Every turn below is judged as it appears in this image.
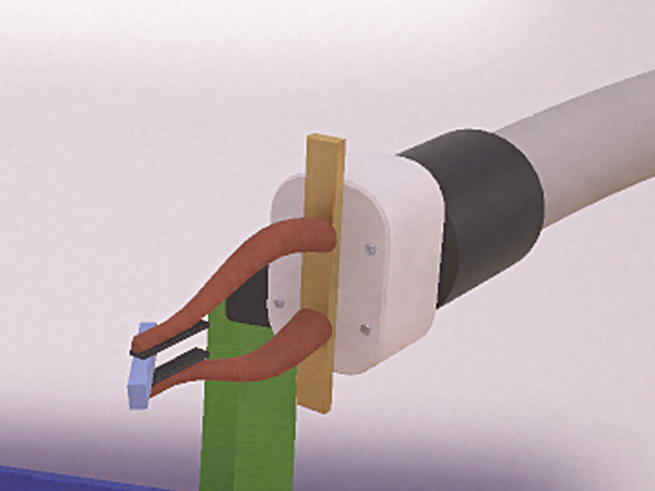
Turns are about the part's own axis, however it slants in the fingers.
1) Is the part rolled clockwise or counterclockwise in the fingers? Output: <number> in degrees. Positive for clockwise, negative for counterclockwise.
-4.7
